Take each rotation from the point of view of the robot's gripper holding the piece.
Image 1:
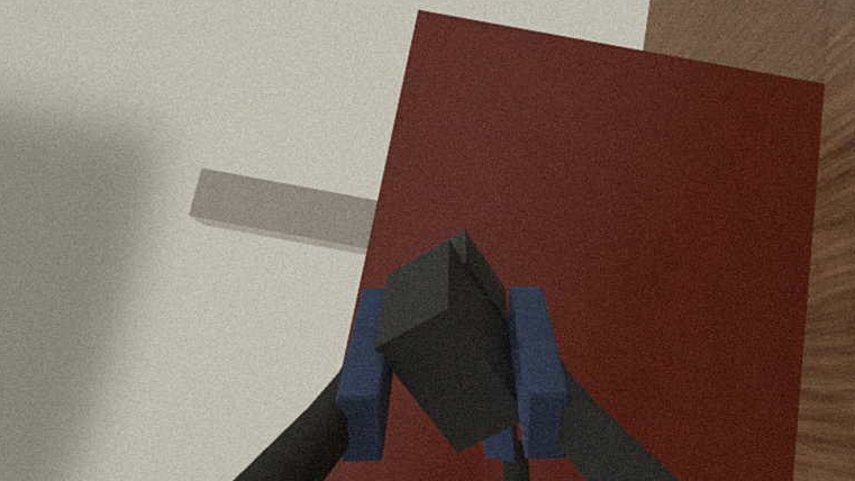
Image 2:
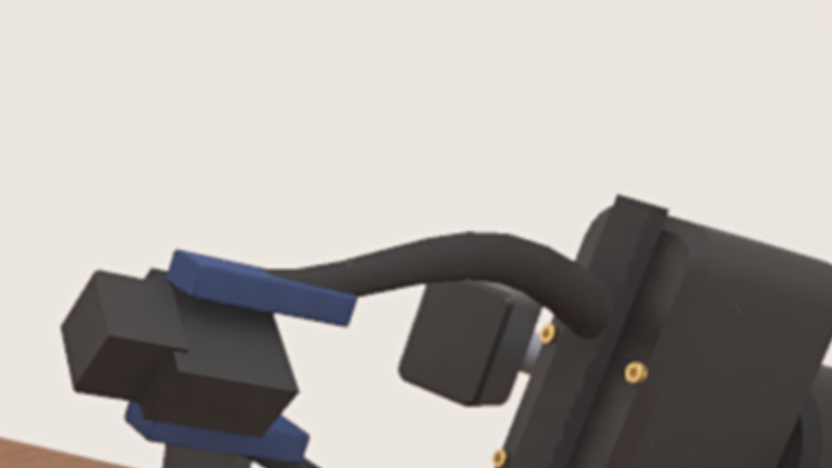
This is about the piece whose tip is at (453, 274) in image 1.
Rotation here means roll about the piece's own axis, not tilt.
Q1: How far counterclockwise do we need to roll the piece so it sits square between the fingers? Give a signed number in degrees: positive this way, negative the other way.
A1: -32
